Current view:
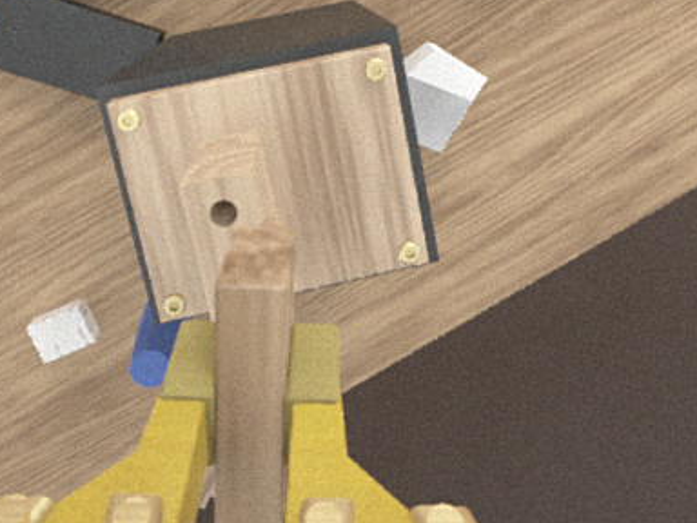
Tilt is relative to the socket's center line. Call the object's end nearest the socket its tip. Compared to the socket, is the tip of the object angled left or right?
Right.
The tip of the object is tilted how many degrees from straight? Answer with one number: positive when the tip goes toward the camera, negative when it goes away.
+2°
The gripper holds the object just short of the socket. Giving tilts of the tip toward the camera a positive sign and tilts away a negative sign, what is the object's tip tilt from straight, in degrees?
+2°
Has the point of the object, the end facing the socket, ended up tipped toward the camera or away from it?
Toward the camera
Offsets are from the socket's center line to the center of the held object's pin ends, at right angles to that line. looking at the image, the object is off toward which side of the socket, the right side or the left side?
the right side
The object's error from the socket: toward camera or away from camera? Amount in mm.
Toward camera, 4 mm.
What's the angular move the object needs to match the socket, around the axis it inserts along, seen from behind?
13 degrees counterclockwise
